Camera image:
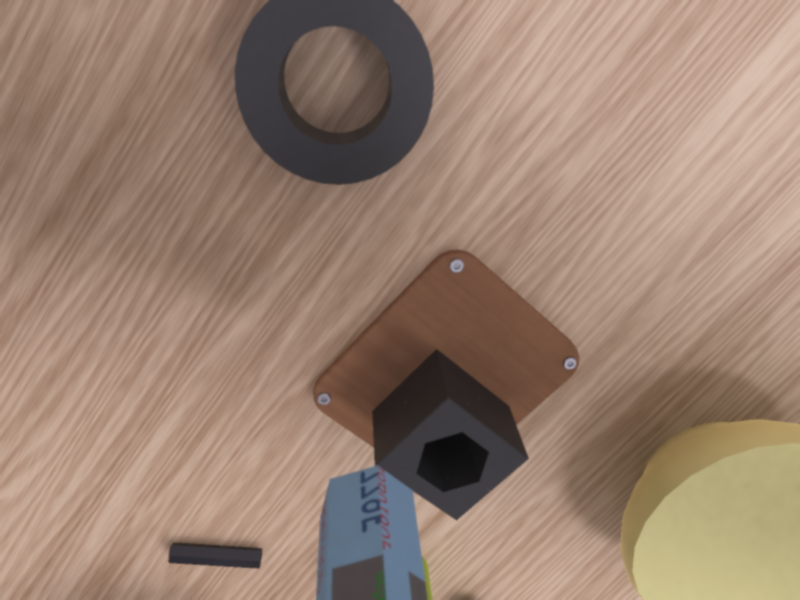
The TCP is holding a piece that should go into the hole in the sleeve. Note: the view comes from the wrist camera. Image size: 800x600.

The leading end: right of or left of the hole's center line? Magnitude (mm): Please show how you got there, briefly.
Leading end at (366, 503), hole at (452, 462)
Gap along the axis ≈ 42.3 mm
Pushed straight in, it lands at (363, 402)
Its miss has a component of 80.5 px left
Scale that way ≈ 3.3 px/mm
Offset = 80.5 / 3.3 = 24.4 mm
Answer: 24.4 mm left
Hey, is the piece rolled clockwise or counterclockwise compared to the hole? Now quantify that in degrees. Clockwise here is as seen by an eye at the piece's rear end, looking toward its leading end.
2° clockwise
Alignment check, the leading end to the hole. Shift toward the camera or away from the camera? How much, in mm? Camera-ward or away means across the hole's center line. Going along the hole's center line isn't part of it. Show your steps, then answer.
Leading end at (366, 503), hole at (452, 462)
Gap along the axis ≈ 42.3 mm
Pushed straight in, it lands at (363, 402)
Its miss has a component of 71.3 px toward the camera
Scale that way ≈ 2.69 px/mm
Offset = 71.3 / 2.69 = 26.5 mm
Answer: 26.5 mm away
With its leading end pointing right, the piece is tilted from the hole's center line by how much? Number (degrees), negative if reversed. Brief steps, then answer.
Leading end at (366, 503)
20 mm back along its center line: (368, 570)
If it were straight, that would be at (367, 571)
The difference has a component of 1.2 px right
At about 4.81 px/mm, that's 1.2 / 4.81 = 0.2 mm
Its rear end leans asin(0.2 / 20) = 1° that way, so its leading end points left
Answer: -1
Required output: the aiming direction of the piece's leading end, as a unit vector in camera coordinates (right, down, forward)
[-0.09, -0.41, 0.91]
